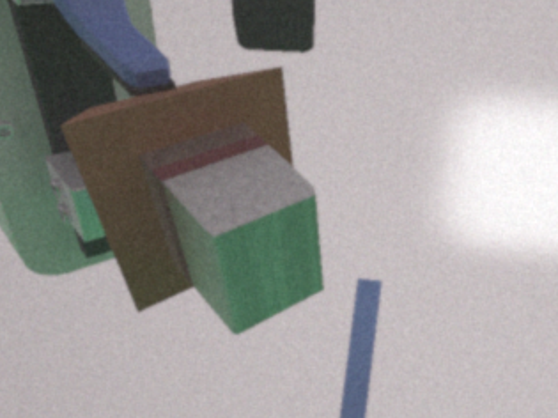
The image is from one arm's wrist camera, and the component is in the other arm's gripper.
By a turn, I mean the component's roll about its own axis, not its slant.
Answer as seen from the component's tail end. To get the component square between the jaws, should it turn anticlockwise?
yes

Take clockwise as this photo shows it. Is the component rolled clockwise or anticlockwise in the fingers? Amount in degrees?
anticlockwise, 6°
